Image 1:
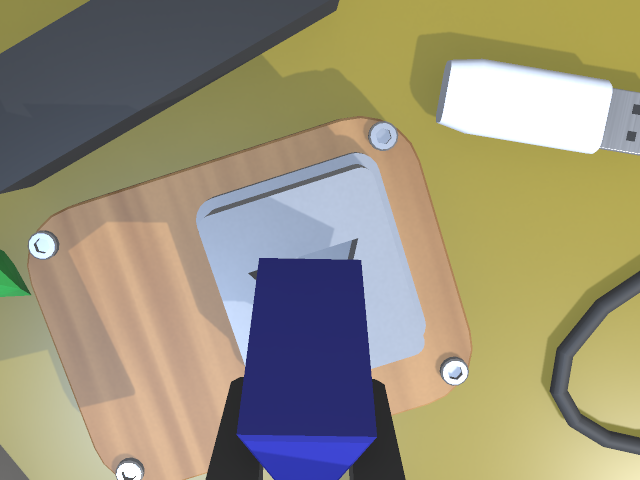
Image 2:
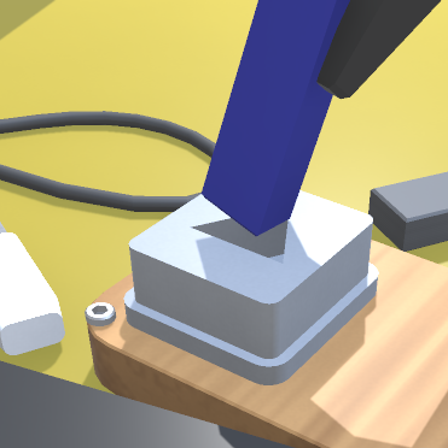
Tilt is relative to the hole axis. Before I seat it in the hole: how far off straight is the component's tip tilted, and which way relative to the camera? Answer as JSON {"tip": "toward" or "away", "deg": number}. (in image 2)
{"tip": "toward", "deg": 13}

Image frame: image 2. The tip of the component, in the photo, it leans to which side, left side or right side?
left

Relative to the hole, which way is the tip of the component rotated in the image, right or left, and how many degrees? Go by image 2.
Left, 18 degrees

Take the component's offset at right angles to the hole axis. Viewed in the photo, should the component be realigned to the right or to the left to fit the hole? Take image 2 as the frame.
Right

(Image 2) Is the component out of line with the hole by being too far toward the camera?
Yes

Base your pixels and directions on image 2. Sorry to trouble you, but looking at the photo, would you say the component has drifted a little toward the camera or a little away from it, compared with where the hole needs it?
toward
